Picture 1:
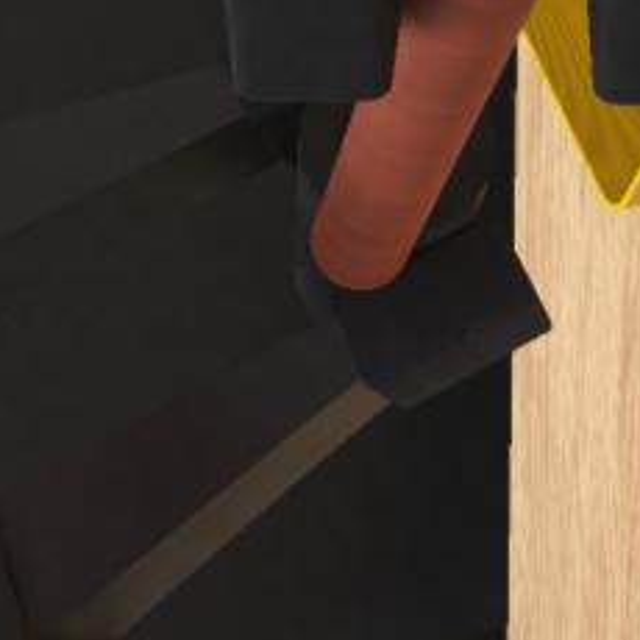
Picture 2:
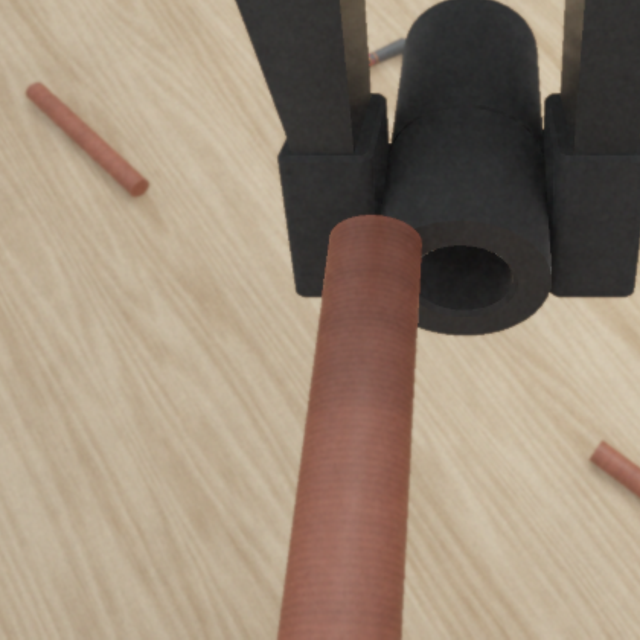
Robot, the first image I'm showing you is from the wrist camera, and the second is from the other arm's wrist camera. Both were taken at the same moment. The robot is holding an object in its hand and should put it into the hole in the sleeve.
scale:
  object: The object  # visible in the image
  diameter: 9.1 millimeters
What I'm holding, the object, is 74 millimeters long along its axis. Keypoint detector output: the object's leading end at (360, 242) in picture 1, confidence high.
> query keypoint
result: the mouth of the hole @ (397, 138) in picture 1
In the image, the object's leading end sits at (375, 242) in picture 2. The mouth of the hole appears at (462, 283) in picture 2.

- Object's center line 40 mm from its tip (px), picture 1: (452, 25)
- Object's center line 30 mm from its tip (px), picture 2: (347, 561)
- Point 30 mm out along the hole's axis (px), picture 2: (451, 567)
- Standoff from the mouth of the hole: 1.4 mm
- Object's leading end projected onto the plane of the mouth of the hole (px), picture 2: (377, 232)
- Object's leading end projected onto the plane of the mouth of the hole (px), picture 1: (359, 247)

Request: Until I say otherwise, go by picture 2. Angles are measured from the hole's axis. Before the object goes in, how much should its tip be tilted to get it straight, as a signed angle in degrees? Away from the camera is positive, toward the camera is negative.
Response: +8°

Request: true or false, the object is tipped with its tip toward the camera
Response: true

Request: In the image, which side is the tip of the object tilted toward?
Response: Left

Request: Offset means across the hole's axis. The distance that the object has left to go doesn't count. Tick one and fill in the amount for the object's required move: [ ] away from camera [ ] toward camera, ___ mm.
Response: Away from camera, 6.8 mm

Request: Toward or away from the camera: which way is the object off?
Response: Toward the camera

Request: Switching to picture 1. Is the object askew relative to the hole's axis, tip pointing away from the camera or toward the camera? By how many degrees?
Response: Toward, 5°

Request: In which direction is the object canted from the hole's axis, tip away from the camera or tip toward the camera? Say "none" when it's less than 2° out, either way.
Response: Toward

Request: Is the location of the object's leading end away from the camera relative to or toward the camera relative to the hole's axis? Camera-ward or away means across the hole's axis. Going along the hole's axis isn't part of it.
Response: Toward

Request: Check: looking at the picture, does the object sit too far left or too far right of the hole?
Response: Too far left
